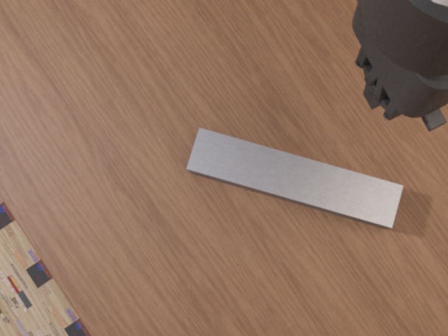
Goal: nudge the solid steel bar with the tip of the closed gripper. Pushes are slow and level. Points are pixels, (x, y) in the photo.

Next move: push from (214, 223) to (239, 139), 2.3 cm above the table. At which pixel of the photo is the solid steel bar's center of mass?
(294, 179)

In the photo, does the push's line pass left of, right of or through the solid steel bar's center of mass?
Left of it

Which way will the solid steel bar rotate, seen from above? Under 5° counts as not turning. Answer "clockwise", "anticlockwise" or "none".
clockwise
